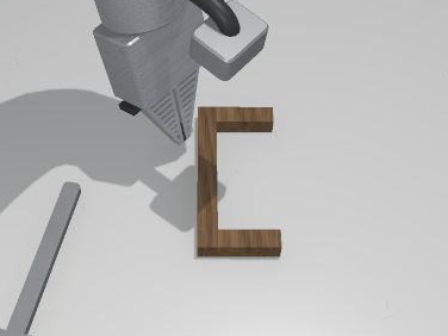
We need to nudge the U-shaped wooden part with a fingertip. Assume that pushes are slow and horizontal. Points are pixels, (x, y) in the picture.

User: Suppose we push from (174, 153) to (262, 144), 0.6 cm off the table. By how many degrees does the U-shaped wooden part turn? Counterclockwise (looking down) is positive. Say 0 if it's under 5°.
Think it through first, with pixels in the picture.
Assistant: In the picture, it goes mostly right.
The center of mass is at (223, 178).
The push's line passes above the center of mass.
Pushing right, above the center of mass, turns it clockwise.
Answer: -34
